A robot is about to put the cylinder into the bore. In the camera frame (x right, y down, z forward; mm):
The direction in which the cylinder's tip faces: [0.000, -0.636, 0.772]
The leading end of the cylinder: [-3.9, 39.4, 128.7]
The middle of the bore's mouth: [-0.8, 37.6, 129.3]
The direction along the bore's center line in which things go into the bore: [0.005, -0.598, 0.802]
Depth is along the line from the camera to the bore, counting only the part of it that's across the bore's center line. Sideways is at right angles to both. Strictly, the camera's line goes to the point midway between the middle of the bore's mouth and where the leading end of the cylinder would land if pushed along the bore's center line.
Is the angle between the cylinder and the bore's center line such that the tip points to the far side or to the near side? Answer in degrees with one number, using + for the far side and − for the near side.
-2.8

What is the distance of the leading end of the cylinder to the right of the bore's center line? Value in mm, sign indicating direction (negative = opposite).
-3.1

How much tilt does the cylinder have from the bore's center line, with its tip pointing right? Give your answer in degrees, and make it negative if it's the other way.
-0.4

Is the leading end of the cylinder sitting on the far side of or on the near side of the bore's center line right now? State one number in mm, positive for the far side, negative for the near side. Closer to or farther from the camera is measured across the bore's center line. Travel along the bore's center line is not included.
1.2
